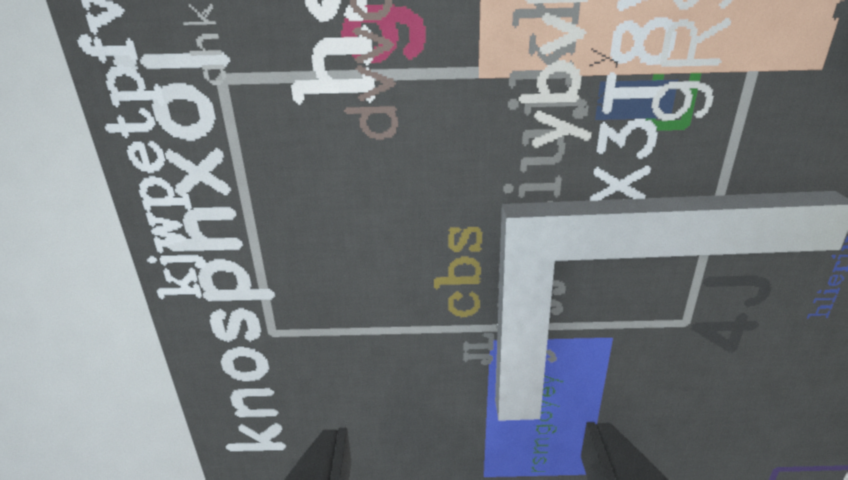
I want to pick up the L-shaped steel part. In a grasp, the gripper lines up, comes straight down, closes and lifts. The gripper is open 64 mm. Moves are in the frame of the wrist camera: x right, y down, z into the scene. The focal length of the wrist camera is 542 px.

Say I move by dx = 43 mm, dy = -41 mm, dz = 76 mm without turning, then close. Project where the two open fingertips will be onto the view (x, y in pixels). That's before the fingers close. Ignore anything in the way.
(477, 277) and (631, 273)

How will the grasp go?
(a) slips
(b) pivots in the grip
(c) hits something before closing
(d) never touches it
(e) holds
e

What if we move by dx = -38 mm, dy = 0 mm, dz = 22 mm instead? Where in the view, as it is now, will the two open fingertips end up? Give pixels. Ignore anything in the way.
(238, 417) and (440, 412)
